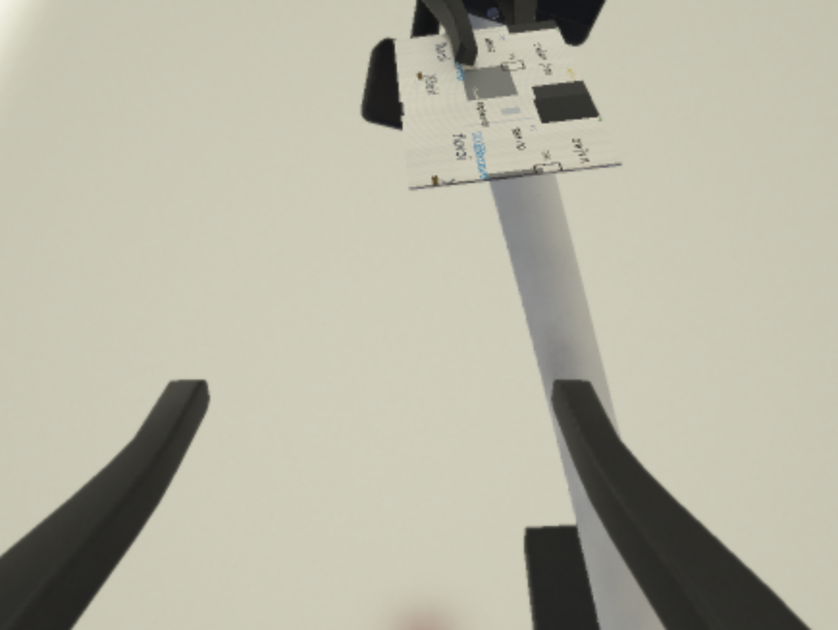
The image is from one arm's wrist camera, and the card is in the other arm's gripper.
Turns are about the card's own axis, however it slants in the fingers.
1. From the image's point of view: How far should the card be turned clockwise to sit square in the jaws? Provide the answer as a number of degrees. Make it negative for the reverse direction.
+22.0

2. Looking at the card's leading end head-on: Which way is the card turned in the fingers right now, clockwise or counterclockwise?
counterclockwise

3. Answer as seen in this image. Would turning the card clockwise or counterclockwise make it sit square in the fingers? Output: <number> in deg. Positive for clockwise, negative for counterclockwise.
+22.0

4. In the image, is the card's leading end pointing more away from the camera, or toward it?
toward

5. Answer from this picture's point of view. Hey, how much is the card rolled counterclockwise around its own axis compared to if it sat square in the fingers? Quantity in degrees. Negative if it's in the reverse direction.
+22.0
